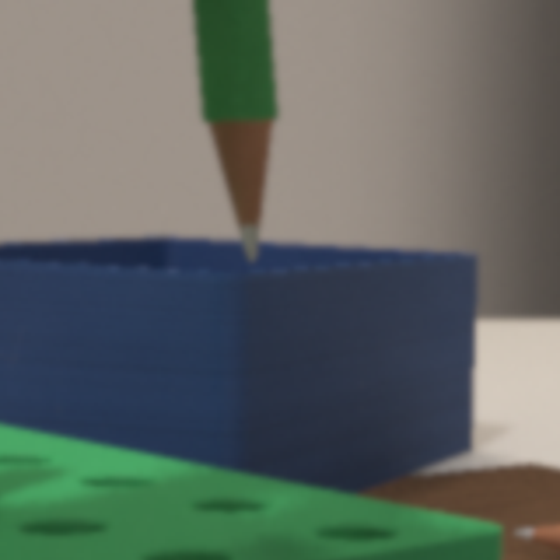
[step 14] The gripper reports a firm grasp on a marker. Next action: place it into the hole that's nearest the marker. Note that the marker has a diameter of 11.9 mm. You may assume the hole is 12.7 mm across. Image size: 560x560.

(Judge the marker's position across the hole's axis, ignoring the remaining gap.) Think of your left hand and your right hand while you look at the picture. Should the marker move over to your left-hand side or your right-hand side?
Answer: It should move over to the left-hand side.
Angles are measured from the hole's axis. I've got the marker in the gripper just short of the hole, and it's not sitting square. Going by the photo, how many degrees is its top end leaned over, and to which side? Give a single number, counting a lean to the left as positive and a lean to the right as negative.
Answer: 5°
